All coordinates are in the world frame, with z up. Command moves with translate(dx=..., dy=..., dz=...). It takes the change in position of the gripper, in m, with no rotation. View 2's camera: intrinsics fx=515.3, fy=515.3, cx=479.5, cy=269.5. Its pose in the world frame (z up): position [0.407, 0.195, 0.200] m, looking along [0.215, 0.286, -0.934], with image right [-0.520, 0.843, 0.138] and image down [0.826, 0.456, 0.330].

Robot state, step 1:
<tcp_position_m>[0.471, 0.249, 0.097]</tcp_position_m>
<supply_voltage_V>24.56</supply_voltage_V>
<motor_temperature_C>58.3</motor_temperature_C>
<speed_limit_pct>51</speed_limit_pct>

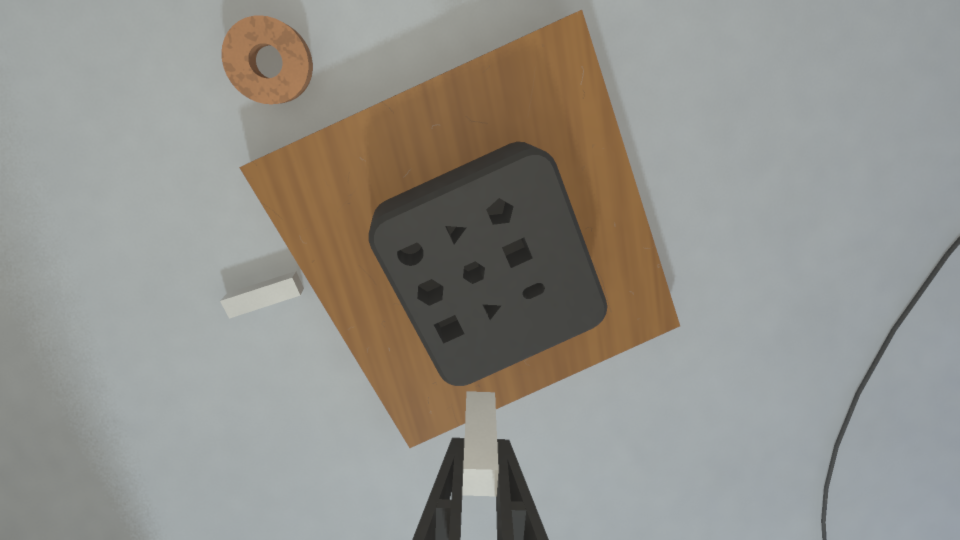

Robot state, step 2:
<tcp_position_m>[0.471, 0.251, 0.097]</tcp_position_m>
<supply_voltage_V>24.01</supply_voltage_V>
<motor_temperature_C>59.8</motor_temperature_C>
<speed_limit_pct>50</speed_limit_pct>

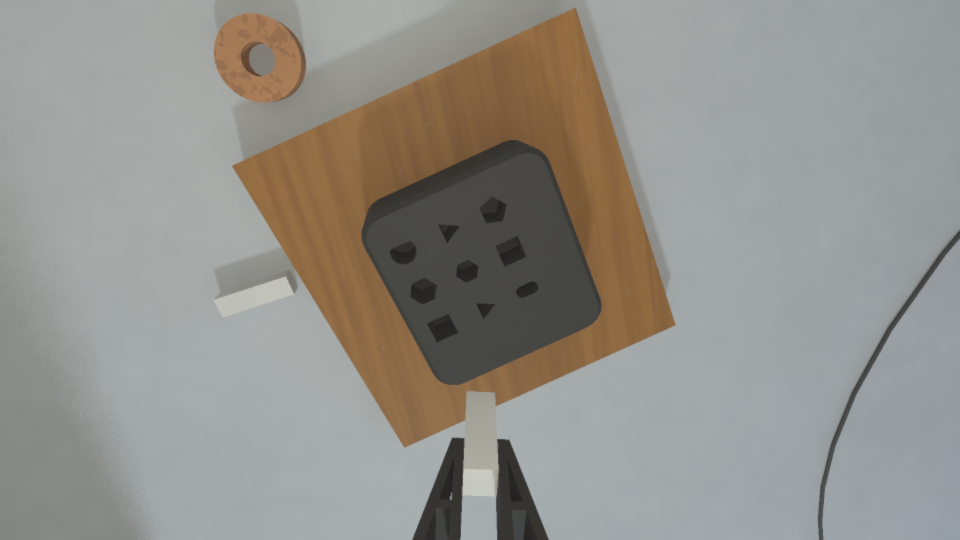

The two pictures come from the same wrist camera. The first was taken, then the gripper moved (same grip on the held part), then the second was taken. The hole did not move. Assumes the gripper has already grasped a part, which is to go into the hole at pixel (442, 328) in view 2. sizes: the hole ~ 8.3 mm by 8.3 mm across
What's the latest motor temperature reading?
59.8 C
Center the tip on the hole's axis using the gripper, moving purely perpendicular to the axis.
translate(dx=0.001, dy=-0.008, dz=0.000)
